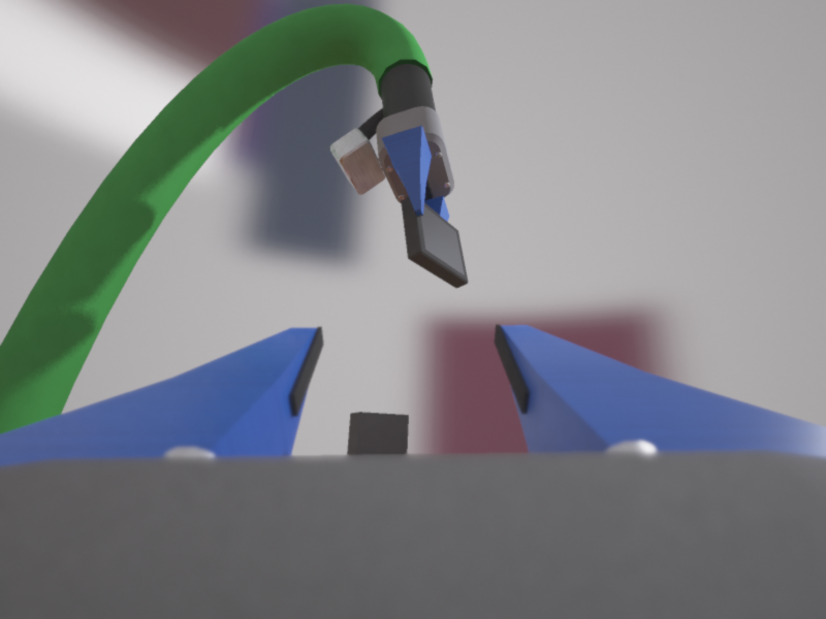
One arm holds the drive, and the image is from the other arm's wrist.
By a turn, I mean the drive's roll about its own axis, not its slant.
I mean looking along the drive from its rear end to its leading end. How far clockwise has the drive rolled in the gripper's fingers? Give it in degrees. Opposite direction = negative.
22
